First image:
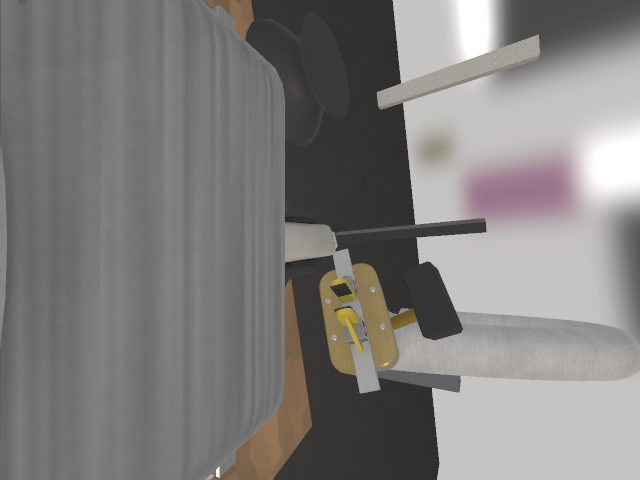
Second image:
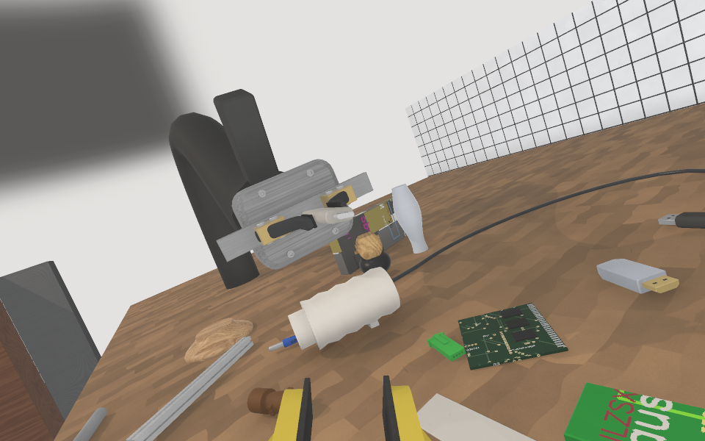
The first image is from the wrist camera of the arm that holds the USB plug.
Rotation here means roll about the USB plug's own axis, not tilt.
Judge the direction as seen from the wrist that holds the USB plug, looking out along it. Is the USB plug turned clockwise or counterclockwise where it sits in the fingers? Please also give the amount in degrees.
Counterclockwise, 15°
